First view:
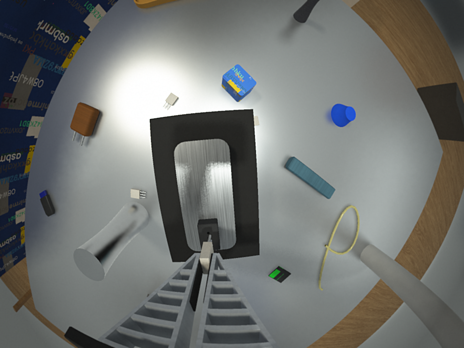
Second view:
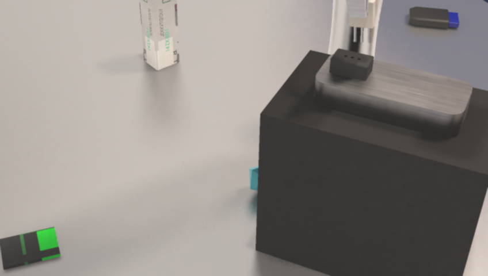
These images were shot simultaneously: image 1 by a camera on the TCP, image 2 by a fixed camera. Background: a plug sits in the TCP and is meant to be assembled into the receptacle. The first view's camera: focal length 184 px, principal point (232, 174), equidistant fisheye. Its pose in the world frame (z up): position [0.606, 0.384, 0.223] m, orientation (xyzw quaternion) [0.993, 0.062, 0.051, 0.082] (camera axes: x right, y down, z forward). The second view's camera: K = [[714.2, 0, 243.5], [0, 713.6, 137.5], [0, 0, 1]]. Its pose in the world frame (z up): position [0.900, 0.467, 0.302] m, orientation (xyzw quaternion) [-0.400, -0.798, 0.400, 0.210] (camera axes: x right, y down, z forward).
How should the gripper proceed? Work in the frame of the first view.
Tilt the plug's rear end 5.7 degrees right and 8.5 degrees towards the camera, pivoting on its tip. Move the plug 0.1 cm left and 0.5 cm away from the camera. Then push it straight in.
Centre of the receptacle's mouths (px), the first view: (209, 237)
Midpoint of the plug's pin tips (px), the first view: (210, 240)
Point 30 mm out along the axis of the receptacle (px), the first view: (207, 267)
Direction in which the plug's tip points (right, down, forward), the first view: [0.02, -0.31, 0.95]
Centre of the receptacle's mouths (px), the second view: (352, 57)
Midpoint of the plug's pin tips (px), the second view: (361, 41)
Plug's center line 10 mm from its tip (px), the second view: (362, 22)
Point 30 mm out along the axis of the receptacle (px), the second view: (358, 3)
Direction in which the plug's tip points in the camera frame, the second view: [0.05, 0.89, 0.45]
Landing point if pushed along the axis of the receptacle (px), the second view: (359, 60)
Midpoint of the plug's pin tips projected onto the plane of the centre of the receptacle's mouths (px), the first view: (211, 231)
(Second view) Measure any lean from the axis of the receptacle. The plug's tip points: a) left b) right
b
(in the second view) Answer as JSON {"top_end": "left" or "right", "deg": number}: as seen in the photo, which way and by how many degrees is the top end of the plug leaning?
{"top_end": "left", "deg": 5.6}
